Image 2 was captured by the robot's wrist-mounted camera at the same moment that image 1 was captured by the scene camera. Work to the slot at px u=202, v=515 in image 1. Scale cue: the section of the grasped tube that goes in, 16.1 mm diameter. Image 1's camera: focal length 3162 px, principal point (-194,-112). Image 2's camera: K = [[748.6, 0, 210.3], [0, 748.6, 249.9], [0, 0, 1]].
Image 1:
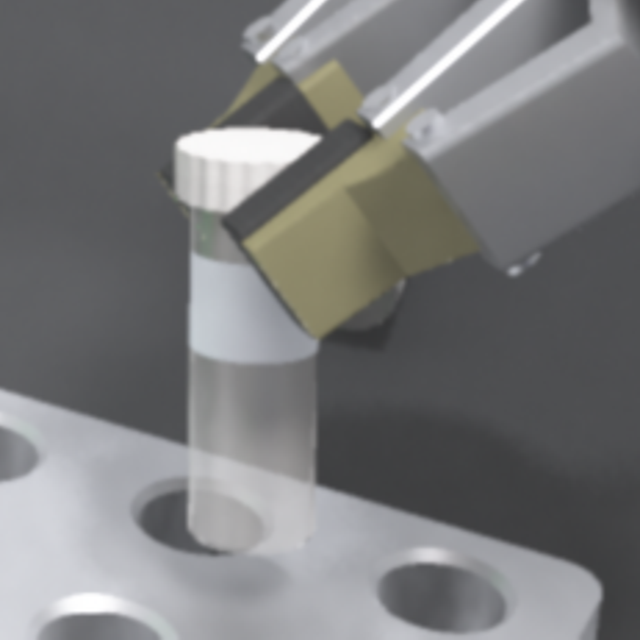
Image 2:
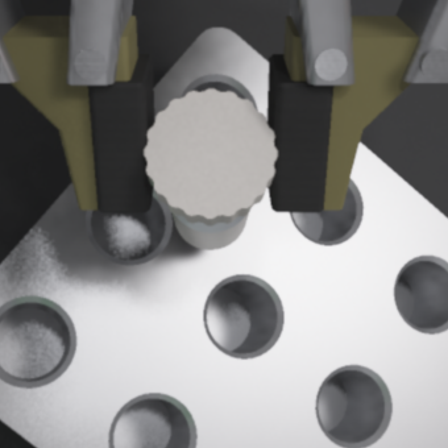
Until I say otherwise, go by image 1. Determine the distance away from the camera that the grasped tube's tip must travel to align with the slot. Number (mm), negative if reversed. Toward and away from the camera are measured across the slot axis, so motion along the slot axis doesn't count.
15.5

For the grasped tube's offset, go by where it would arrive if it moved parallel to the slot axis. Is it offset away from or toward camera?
Toward

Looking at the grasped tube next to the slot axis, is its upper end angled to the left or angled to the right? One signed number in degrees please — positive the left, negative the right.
5

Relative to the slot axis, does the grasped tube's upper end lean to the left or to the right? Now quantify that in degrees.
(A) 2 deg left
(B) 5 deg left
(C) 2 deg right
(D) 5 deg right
B

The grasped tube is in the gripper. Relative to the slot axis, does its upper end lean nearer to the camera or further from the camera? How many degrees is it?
further, 13 deg
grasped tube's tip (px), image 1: (251,535)
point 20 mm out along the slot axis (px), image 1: (214,386)
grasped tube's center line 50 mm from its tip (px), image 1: (255,157)
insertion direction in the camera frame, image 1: [-0.03, 0.93, 0.37]
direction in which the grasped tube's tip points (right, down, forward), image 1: [0.01, 0.99, 0.13]
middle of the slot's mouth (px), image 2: (129,222)
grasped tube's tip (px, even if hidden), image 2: (210,214)
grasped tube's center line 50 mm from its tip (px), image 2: (210,155)
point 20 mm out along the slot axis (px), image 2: (143,205)
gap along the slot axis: 7.6 mm
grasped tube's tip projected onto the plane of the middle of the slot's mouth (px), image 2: (202,220)
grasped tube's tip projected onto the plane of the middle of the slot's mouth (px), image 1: (246,585)

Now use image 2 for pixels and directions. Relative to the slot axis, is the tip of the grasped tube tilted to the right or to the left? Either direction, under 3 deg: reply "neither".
right

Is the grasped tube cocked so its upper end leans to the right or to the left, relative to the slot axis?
left
